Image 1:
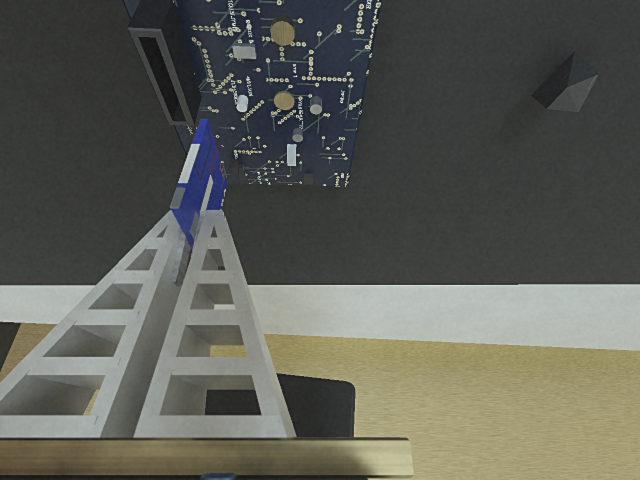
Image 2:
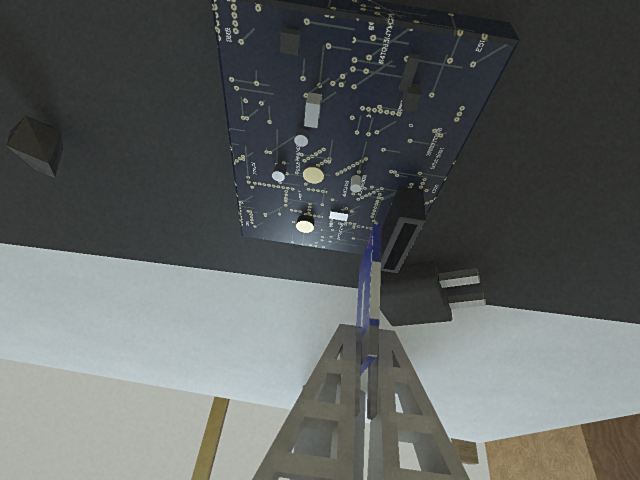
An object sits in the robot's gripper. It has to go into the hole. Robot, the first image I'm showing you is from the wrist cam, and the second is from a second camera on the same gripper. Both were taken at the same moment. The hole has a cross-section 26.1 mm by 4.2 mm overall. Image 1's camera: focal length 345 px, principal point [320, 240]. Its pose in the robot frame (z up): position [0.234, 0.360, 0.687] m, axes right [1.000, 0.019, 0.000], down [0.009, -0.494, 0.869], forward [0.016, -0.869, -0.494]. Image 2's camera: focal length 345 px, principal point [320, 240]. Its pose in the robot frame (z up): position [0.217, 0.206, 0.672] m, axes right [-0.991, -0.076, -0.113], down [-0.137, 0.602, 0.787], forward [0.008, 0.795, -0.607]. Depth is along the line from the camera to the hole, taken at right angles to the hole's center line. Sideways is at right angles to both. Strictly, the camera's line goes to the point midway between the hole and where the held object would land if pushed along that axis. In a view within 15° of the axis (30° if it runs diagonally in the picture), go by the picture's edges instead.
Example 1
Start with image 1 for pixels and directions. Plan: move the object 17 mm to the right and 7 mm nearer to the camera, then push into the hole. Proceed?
Not yet. That move goes the wrong way. Swing the object's rear end 3° to the right and 6° further from the camera, pivoting on its leading end. Turn it 3° clockwise, as seen from its rear end. Shift the object 17 mm to the left and 7 mm nearer to the camera. Then push it straight in.
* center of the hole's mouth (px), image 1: [165, 84]
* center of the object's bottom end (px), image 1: [215, 153]
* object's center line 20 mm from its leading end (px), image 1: [201, 203]
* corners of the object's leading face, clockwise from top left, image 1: [200, 118], [208, 118], [227, 182], [221, 182]
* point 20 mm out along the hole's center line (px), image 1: [147, 135]
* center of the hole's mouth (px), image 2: [398, 248]
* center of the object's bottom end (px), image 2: [369, 247]
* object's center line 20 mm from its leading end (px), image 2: [366, 316]
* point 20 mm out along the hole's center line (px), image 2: [400, 302]
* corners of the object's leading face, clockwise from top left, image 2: [373, 223], [381, 224], [366, 267], [359, 266]
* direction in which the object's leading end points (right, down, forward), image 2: [0.11, -0.85, 0.51]
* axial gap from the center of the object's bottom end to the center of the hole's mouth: 12 mm
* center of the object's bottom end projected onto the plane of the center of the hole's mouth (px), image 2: [370, 215]
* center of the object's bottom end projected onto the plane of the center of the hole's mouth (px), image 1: [221, 125]
